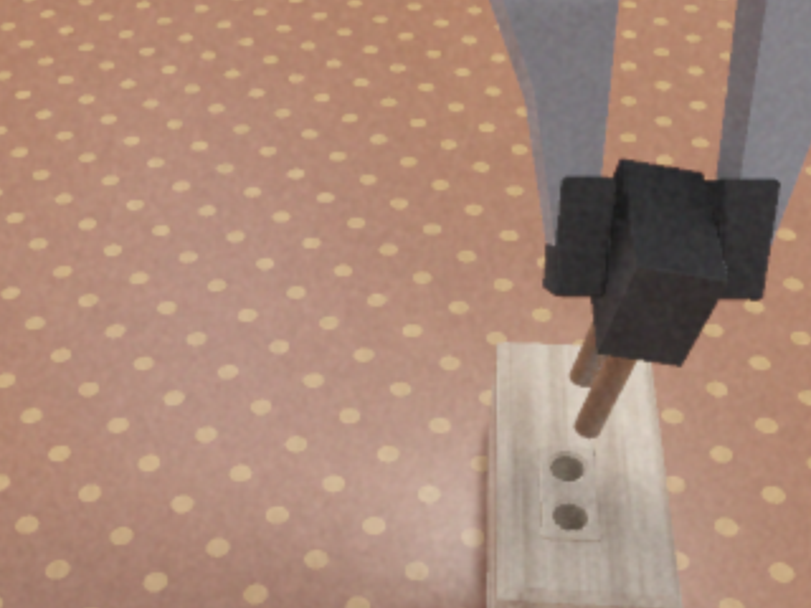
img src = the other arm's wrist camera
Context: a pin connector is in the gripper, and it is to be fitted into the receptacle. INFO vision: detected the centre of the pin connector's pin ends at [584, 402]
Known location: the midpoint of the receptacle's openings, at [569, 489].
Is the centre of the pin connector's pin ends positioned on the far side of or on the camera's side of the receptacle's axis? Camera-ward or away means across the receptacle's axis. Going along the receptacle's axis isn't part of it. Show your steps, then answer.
Tip at [584, 402], receptacle at [569, 489]
Gap along the axis ≈ 20.4 mm
Pushed straight in, it lands at [566, 481]
Its miss has a component of 7.8 px away from the camera
Scale that way ≈ 3.97 px/mm
Offset = 7.8 / 3.97 = 2.0 mm
=> far side
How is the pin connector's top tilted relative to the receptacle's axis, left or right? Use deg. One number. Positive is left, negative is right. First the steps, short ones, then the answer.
Tip at [584, 402]
30 mm back along its center line: [651, 261]
If it were straight, that would be at [617, 255]
The difference has a component of 34.6 px right
At about 6.89 px/mm, that's 34.6 / 6.89 = 5.0 mm
Its top leans asin(5.0 / 30) = 10° that way, so its tip points left
=> -10
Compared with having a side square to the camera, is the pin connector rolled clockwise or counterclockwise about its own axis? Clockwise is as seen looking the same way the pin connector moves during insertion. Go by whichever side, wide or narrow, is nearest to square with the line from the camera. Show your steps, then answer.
Across its tip, its midline runs from [571, 400] to [596, 404]
Square to the camera, that would run from [572, 397] to [596, 408]
So it's rolled about 22° counterclockwise
=> counterclockwise
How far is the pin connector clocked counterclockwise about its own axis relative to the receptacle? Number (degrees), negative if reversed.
2
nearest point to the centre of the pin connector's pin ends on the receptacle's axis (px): [587, 411]
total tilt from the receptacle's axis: 10°
